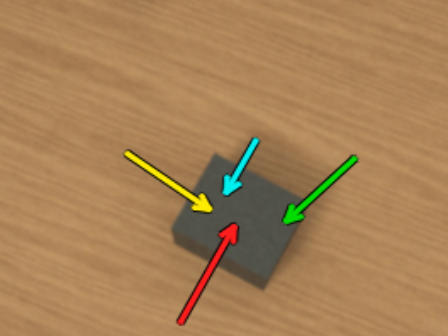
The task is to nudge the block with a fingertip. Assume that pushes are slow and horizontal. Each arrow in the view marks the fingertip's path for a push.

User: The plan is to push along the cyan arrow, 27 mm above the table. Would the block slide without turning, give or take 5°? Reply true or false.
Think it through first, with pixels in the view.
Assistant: The push goes from [255, 140] to [226, 192].
In the view, it goes mostly down.
The center of mass is at [239, 223]. Projected to the push's height, it's at [240, 217].
The push's line passes left of the center of mass.
Pushing down, left of the center of mass, turns it counterclockwise.
Answer: false
